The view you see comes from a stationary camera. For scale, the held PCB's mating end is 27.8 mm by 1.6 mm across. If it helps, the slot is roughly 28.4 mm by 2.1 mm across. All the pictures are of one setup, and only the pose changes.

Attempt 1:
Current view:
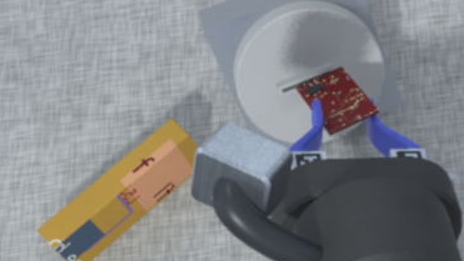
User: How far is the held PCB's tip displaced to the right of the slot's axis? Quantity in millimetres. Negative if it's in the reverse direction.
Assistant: 6.9

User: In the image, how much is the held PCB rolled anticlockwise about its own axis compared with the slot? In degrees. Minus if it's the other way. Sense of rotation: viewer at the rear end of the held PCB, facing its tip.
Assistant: 0

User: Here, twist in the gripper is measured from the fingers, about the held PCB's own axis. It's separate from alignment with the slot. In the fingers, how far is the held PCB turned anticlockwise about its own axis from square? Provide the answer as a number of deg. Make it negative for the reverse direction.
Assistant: 23

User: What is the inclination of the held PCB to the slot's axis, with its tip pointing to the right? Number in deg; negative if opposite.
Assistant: -6

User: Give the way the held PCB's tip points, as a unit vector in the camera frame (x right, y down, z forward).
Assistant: [-0.42, -0.39, 0.82]

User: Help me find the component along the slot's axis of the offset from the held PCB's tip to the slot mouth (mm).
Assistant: 3.0

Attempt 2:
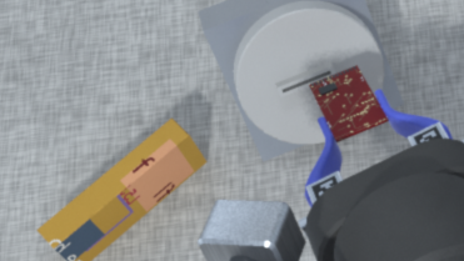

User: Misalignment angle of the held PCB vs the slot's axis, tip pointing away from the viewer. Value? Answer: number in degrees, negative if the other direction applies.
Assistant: -3

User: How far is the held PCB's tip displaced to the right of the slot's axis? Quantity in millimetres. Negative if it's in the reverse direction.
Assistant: 14.4

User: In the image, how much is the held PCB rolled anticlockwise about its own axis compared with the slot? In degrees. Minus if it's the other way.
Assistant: -1

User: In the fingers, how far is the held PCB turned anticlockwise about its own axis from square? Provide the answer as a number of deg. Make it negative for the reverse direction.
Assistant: -5

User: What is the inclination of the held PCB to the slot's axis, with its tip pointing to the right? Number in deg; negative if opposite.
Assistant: -1

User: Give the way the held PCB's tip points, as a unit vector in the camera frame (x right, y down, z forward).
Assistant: [-0.35, -0.46, 0.82]

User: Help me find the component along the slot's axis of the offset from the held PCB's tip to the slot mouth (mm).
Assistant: 18.0

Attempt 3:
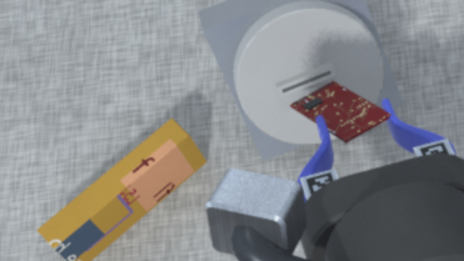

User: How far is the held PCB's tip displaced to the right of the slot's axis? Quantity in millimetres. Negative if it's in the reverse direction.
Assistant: 0.0

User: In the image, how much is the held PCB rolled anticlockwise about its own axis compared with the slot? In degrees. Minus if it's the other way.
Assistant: -1

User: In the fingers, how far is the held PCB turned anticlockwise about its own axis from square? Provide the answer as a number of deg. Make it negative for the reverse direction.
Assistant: 8

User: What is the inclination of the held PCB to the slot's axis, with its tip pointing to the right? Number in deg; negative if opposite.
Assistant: -17

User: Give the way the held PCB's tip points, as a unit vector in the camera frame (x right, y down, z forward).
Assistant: [-0.58, -0.29, 0.76]

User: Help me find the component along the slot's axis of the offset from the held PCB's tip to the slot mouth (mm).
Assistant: 16.5

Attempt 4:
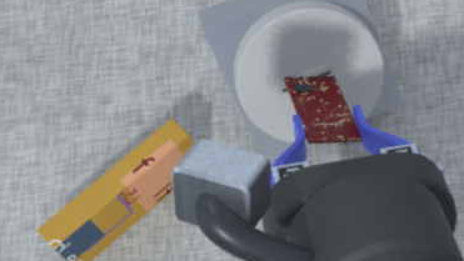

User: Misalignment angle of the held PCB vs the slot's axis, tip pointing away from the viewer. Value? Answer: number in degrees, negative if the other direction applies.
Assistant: -8

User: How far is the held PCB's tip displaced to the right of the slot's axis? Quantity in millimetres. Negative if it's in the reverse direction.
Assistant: 2.0

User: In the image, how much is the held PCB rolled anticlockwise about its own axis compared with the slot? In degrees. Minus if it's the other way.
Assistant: -24

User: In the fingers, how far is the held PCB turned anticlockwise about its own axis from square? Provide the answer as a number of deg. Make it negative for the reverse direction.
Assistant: -10

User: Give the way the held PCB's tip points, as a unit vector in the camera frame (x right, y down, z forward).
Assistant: [-0.35, -0.54, 0.77]

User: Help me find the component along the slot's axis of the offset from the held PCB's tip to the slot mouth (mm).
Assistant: 3.7

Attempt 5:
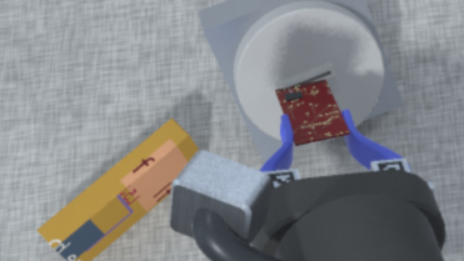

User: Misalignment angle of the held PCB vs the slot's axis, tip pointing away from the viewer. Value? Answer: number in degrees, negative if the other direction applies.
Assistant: -1

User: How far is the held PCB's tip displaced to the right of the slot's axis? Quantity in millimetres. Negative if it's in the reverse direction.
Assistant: -3.9

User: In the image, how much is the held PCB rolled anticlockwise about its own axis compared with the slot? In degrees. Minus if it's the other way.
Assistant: -11

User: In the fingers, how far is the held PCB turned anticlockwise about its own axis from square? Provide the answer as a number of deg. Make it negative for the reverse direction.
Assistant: 8

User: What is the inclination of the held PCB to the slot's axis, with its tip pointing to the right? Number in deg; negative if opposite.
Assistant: 0

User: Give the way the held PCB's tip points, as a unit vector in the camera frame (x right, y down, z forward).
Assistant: [-0.33, -0.45, 0.83]

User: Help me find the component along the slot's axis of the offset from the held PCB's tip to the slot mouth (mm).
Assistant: 8.9

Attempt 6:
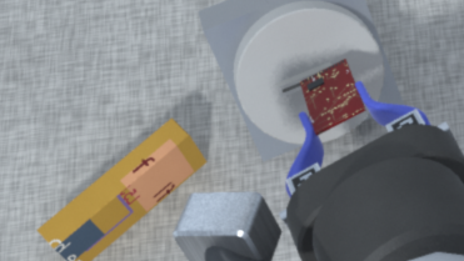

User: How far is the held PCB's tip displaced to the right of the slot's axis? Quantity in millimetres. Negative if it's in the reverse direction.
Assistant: 10.5

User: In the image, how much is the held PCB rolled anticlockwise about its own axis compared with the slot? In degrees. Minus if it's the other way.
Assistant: 7

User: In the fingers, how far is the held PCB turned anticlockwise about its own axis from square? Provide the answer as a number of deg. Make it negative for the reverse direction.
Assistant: 0

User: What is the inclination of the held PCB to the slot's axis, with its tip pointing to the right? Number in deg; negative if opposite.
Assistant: 2

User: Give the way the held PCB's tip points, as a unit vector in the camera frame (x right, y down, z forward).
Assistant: [-0.28, -0.44, 0.86]

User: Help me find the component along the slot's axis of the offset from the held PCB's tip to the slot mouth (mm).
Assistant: 8.3

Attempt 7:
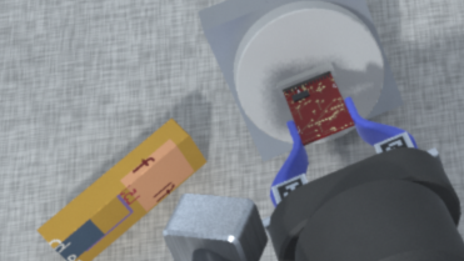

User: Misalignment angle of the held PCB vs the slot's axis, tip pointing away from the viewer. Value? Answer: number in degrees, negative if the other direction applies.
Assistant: 0

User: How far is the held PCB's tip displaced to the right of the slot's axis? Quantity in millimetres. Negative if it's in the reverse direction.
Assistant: 0.0

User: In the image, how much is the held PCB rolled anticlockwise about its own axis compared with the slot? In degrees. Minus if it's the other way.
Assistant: 0

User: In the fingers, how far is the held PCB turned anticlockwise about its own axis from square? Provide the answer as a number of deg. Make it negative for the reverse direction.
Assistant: 0

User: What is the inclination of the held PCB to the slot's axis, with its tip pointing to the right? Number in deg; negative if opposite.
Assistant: 0

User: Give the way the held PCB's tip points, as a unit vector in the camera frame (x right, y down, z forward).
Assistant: [-0.32, -0.43, 0.85]

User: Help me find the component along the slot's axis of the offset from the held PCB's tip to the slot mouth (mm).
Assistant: 3.2

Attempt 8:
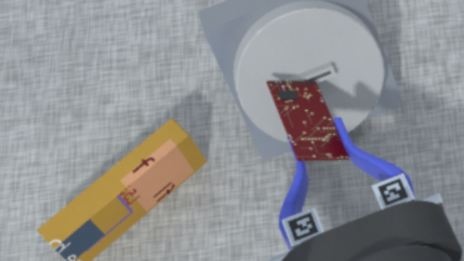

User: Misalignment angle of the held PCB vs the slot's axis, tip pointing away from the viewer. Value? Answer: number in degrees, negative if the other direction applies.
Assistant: -17

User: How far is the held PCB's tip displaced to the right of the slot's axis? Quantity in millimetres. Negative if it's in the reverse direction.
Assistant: -7.8

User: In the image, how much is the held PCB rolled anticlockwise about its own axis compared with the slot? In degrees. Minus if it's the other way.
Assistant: -30

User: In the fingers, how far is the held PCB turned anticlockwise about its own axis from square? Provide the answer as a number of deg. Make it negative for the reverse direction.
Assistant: -27

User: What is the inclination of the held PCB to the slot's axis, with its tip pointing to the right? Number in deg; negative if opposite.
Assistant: -1

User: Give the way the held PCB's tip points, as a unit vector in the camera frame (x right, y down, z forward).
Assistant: [-0.39, -0.64, 0.66]

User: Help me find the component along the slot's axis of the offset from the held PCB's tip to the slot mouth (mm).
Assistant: 3.9
